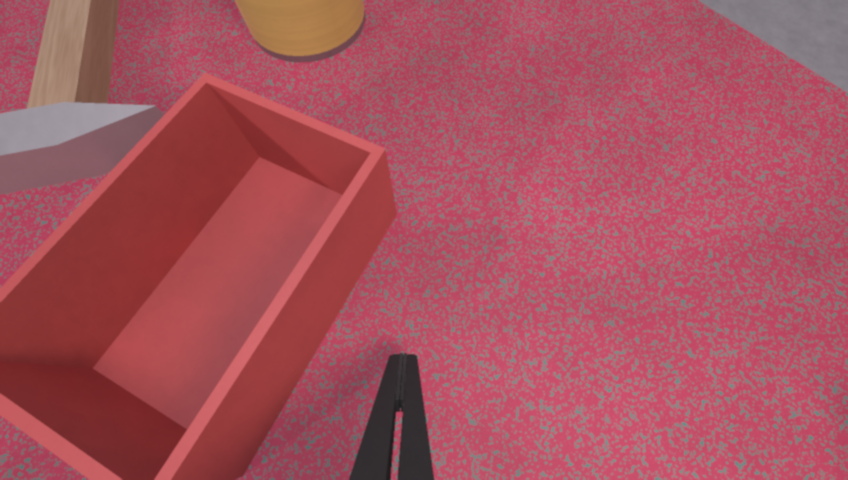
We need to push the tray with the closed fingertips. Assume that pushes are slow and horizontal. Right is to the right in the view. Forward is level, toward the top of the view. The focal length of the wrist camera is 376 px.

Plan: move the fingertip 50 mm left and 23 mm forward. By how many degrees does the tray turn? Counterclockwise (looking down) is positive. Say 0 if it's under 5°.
0

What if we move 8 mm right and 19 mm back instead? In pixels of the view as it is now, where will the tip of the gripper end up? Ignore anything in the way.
(424, 411)

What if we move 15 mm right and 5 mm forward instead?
(442, 347)
